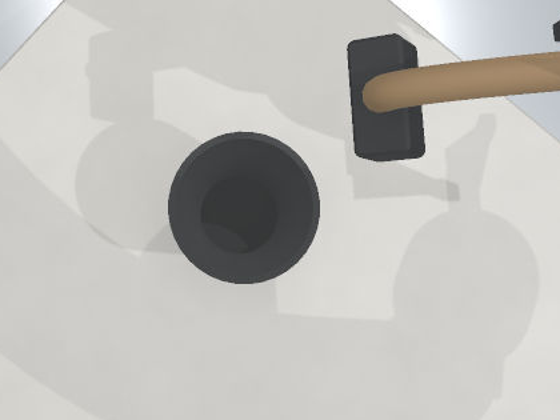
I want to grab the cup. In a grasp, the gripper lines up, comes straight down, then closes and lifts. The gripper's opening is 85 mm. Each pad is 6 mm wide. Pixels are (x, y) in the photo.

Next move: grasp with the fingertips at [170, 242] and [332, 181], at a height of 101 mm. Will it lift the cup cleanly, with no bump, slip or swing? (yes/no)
no
